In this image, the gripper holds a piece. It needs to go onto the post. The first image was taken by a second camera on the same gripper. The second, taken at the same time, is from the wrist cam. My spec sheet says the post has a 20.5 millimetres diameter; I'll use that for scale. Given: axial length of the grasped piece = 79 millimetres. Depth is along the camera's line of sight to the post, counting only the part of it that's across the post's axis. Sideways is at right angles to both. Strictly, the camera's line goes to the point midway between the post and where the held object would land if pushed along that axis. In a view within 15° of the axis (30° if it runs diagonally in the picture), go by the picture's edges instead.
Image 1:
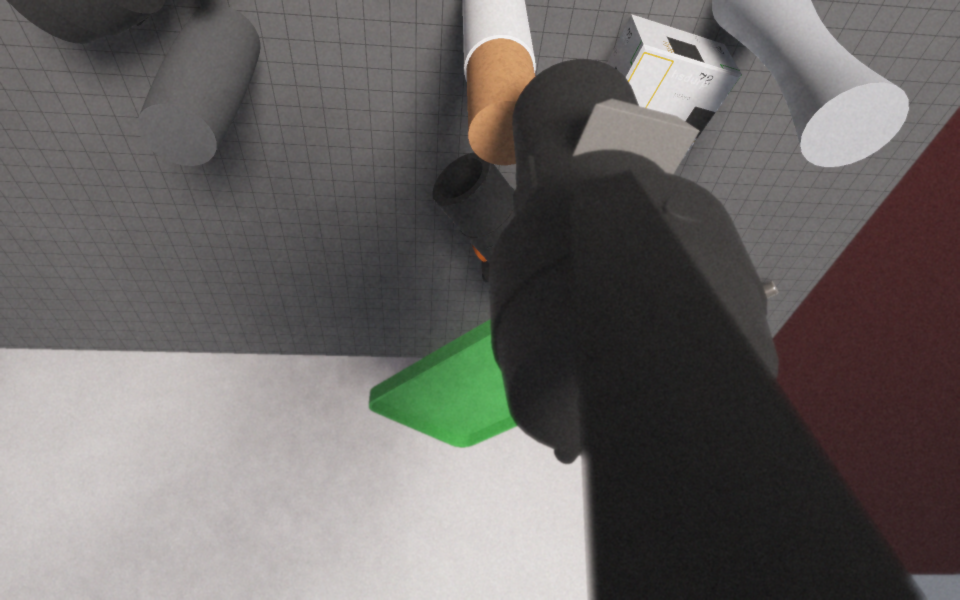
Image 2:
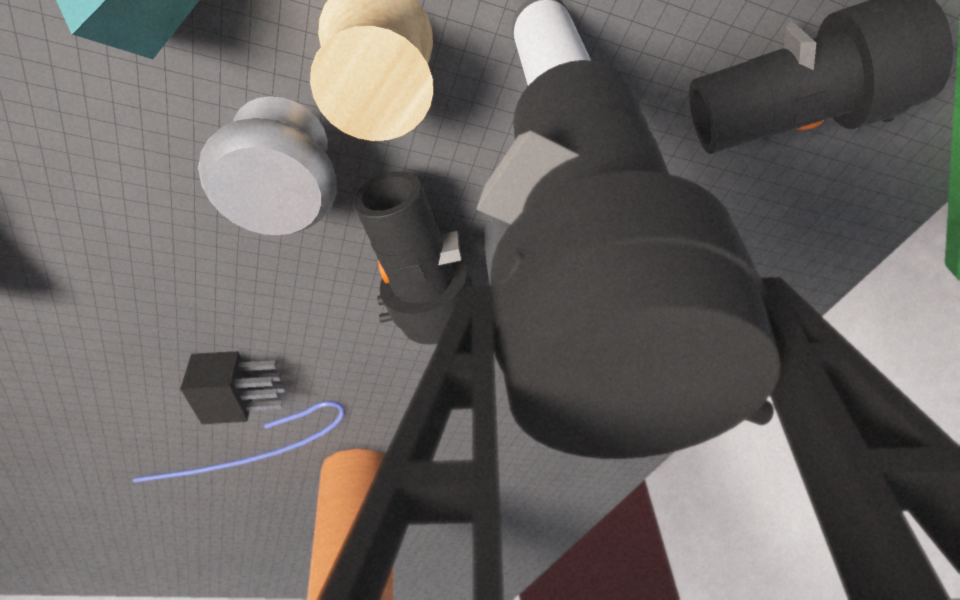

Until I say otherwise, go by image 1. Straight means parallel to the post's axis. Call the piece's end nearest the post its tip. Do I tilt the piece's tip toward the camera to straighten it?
Yes.
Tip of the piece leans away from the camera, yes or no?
Yes
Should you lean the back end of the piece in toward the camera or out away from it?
away
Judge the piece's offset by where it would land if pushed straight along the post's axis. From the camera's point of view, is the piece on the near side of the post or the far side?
The near side.
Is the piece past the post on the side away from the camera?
No
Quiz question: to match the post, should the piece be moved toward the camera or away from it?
Away from it
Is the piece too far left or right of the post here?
right
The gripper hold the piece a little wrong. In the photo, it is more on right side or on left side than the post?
Right side
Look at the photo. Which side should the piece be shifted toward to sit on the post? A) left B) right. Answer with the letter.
A
